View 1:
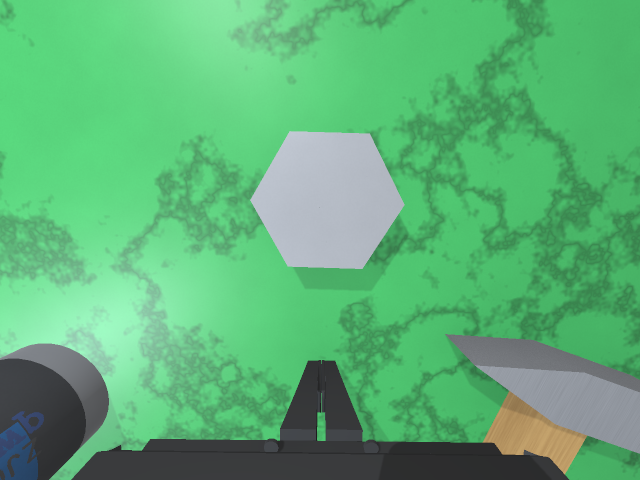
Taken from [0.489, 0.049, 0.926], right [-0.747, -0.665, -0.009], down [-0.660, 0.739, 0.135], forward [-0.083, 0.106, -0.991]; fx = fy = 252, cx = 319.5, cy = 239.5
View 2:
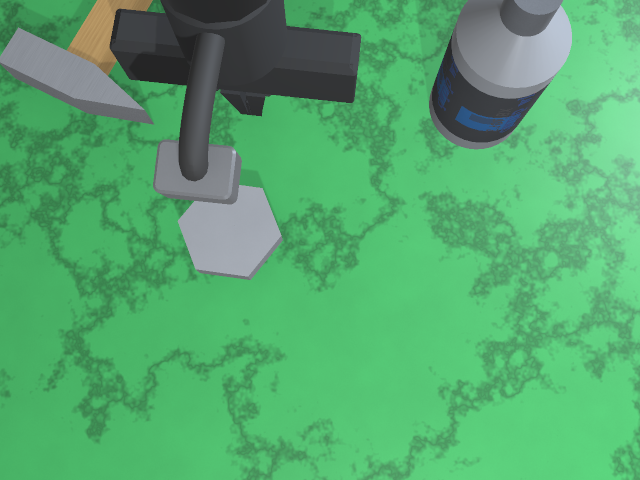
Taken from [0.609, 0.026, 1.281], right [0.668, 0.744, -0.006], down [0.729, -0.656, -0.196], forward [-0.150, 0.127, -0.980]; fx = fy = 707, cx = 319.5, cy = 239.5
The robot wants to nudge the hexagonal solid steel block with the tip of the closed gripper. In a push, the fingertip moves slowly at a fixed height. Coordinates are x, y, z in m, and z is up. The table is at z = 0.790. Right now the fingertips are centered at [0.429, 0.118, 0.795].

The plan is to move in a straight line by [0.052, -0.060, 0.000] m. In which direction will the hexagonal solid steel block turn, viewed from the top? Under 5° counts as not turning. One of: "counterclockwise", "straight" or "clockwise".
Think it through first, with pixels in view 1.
The push goes from [321, 369] to [324, 230].
In view 1, it goes mostly up.
The center of mass is at [326, 202].
The push's line passes through the center of mass.
Pushing up, through the center of mass, slides it with almost no turn.
Answer: straight

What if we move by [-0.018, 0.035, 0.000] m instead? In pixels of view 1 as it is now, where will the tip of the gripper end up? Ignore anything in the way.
[304, 429]
